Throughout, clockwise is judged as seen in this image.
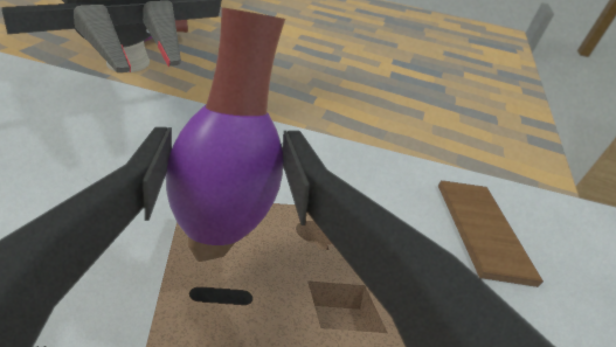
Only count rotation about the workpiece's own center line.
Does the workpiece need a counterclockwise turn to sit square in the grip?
No

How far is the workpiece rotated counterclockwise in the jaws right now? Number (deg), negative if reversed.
31.2

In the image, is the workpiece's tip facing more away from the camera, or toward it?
Away
